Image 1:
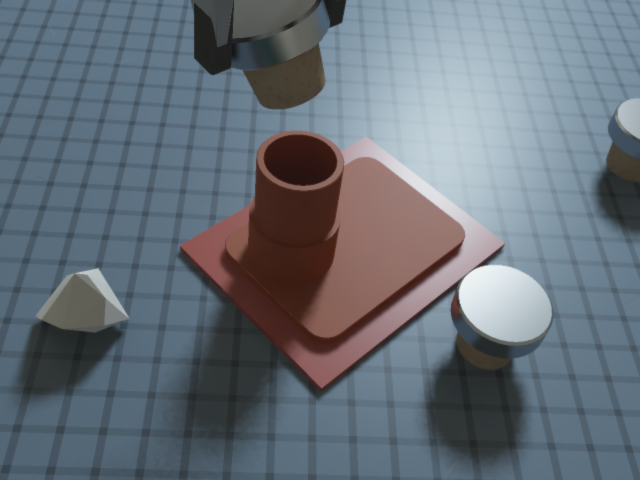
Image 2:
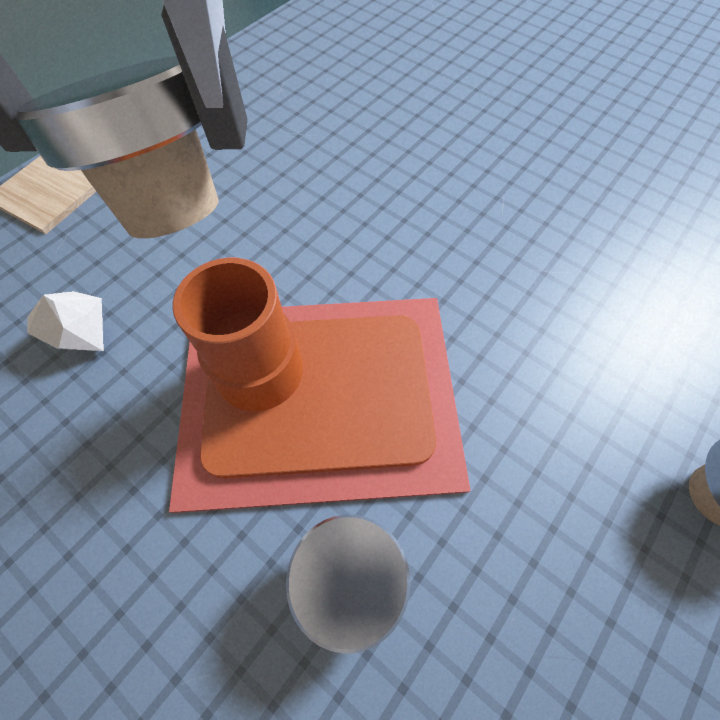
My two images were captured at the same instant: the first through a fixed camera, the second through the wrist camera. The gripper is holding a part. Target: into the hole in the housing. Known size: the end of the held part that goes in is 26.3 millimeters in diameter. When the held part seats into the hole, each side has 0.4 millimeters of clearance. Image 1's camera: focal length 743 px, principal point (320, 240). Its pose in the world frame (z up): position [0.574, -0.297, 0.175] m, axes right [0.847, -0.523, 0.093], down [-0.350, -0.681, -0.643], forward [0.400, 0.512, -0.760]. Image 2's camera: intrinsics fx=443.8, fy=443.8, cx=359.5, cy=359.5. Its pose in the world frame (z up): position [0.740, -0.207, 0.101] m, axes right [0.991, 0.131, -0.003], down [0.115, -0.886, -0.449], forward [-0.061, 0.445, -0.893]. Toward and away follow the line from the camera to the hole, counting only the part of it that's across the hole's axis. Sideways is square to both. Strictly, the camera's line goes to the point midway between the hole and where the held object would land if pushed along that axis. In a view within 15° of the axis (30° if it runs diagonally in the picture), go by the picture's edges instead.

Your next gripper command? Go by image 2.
Tilt the part's upper end 22° towards the camera, pivoting on its leading end. Move the part 2.4 mm right and 4.7 mm towards the camera. Then push it straight in.
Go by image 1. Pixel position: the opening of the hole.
(300, 159)
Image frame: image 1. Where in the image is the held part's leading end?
(291, 89)
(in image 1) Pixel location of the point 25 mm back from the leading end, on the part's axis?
(268, 20)
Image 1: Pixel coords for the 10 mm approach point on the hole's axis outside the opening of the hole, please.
(302, 138)
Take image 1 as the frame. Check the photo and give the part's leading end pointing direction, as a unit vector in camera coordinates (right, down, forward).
[0.27, 0.72, 0.64]
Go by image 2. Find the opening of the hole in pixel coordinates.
(224, 297)
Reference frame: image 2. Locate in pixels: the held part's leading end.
(173, 214)
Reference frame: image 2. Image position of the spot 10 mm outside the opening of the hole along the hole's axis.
(215, 277)
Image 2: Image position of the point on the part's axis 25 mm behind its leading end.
(116, 104)
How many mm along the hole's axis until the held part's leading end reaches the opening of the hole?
32.1 mm
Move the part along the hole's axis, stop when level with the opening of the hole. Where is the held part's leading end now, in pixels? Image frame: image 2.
(212, 289)
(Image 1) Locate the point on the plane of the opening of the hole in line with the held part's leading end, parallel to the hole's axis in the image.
(286, 159)
